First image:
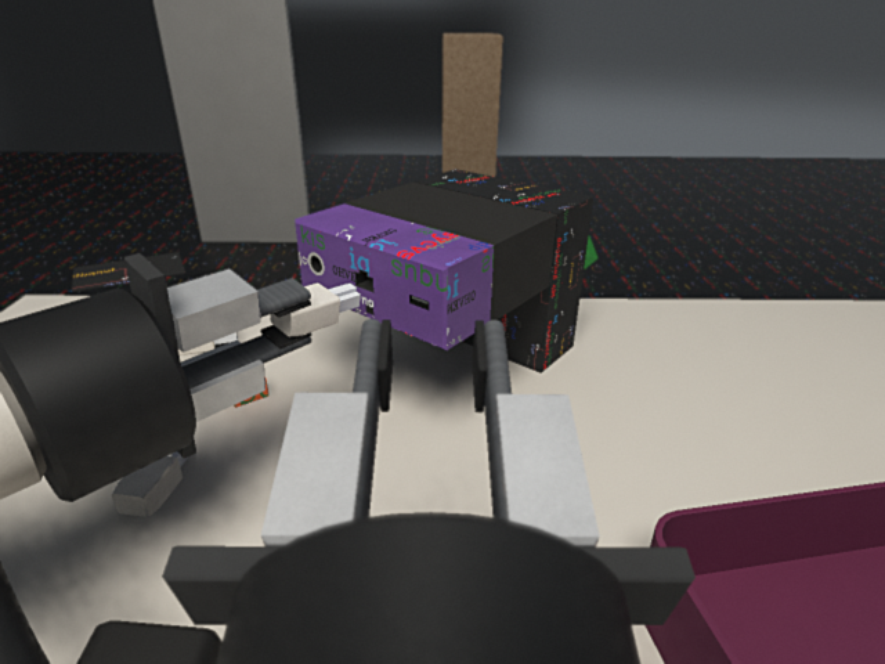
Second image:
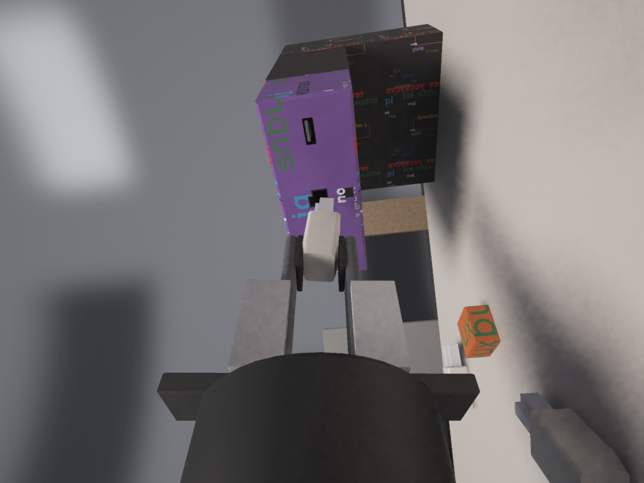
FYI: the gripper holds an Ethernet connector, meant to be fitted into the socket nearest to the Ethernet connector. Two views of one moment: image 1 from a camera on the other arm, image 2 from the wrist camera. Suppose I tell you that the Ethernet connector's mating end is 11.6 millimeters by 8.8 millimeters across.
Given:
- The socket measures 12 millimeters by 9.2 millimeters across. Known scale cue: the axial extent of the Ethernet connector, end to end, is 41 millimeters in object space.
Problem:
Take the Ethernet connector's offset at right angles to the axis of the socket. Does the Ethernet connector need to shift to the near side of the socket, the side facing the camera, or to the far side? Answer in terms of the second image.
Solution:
far

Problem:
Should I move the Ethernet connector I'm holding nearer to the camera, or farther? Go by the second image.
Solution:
I should move it farther.

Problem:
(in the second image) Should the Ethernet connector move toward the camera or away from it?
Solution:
away

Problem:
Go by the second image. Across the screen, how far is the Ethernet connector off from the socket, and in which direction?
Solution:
3.2 mm to the right

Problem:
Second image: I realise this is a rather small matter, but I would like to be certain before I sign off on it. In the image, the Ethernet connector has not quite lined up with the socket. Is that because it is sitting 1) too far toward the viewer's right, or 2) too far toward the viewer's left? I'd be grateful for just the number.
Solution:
1

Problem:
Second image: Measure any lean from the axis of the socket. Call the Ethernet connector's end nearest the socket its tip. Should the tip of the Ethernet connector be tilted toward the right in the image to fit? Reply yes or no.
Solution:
no

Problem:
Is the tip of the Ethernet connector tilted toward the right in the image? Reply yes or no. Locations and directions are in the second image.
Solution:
yes

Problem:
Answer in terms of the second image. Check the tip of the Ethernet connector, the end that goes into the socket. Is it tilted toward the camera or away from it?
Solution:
Toward the camera

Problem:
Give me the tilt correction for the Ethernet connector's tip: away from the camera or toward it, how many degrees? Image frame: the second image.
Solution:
Away from the camera, 4°

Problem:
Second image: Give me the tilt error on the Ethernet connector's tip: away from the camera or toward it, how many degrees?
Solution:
Toward the camera, 4°

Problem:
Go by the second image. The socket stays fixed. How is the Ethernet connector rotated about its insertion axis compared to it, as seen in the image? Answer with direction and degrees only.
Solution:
clockwise 9 degrees

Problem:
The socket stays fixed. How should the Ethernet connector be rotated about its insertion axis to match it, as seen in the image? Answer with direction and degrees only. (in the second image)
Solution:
counterclockwise 9 degrees
